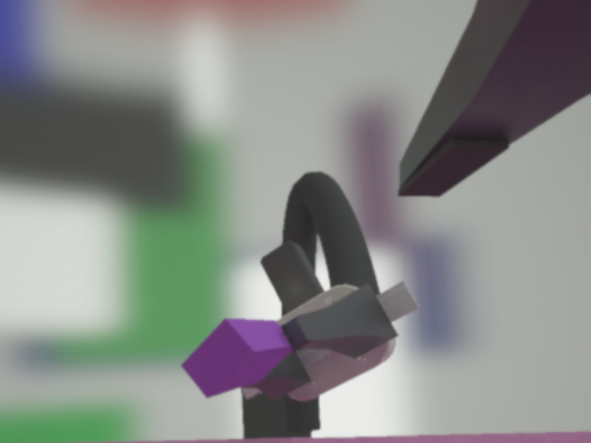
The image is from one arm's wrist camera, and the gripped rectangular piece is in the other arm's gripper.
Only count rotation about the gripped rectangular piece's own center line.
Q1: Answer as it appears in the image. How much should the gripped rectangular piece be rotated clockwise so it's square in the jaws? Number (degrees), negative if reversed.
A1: 14

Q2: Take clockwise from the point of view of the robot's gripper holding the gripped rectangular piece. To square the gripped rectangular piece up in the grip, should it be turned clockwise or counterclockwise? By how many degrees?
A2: Counterclockwise, 14 deg

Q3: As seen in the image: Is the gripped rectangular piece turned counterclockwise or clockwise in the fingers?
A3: Counterclockwise

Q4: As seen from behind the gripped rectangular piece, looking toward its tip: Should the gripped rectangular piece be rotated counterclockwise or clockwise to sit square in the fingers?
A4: Counterclockwise
